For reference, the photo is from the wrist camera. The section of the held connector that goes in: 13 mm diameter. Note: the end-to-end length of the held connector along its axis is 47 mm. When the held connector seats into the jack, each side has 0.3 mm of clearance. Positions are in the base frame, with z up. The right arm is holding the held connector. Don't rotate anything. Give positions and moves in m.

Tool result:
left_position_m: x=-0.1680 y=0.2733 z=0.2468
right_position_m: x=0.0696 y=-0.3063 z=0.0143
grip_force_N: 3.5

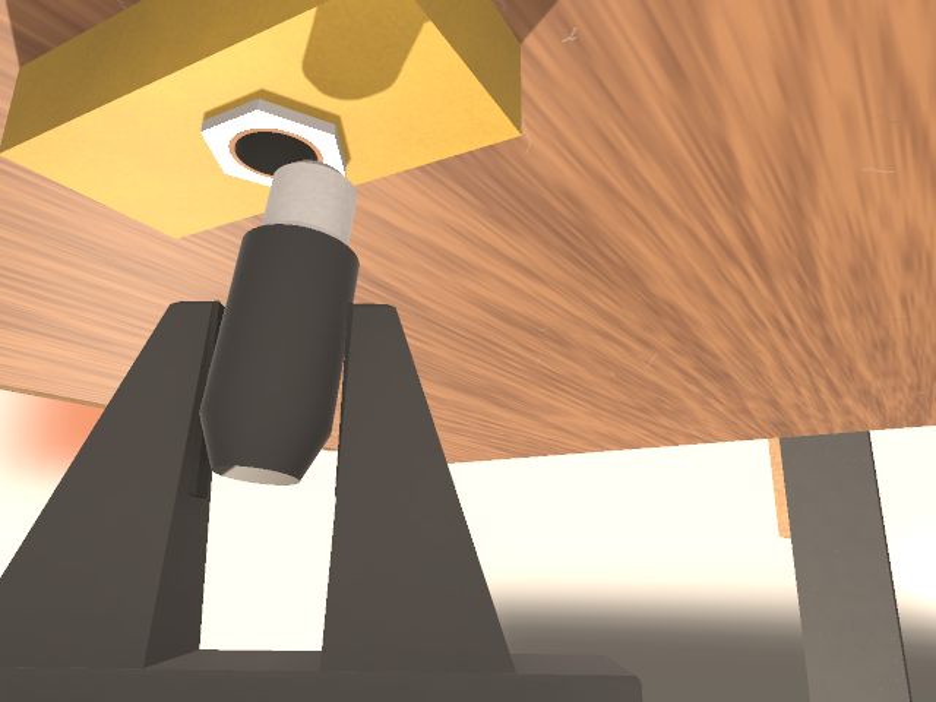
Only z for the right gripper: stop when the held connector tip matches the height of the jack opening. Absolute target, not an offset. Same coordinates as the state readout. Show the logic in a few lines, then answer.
Now at x=0.0696 y=-0.3063 z=0.0143
Move by x=0.0000 y=0.0000 z=-0.0072
x: 0.0696 + 0.0000 = 0.0696
y: -0.3063 + 0.0000 = -0.3063
z: 0.0143 - 0.0072 = 0.0071
So: x=0.0696 y=-0.3063 z=0.0071
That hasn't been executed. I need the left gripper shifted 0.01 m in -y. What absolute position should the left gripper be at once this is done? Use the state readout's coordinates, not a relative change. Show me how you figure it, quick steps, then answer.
Now at x=-0.1680 y=0.2733 z=0.2468
Move by x=0.0000 y=-0.0100 z=0.0000
x: -0.1680 + 0.0000 = -0.1680
y: 0.2733 - 0.0100 = 0.2633
z: 0.2468 + 0.0000 = 0.2468
So: x=-0.1680 y=0.2633 z=0.2468
